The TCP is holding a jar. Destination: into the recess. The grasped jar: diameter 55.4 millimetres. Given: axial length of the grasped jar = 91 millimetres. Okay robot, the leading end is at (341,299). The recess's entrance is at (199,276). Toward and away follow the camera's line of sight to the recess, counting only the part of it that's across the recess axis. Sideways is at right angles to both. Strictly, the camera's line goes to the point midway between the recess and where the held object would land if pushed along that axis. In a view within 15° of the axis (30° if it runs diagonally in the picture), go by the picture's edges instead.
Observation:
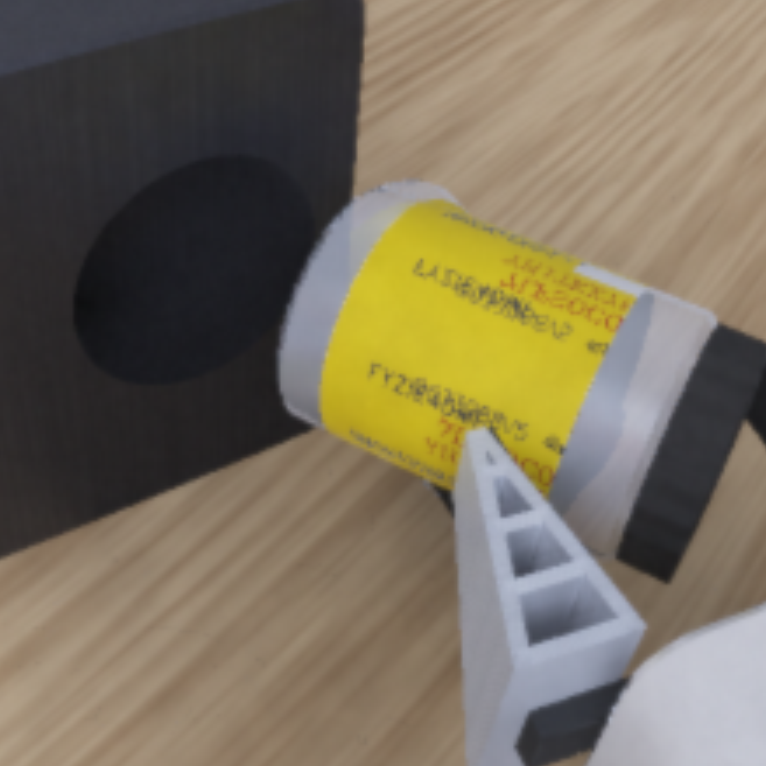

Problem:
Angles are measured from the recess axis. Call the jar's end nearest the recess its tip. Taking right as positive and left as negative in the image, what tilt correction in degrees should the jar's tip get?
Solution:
21°
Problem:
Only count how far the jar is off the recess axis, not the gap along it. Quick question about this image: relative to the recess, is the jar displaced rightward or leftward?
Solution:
It's displaced rightward.
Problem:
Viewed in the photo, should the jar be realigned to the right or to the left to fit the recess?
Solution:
Left
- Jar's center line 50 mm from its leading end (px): (543,387)
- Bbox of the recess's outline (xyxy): [73, 155, 314, 385]
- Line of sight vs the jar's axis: 68°
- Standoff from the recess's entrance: 26 mm
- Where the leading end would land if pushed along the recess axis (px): (280,239)
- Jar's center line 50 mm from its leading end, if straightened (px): (480,440)
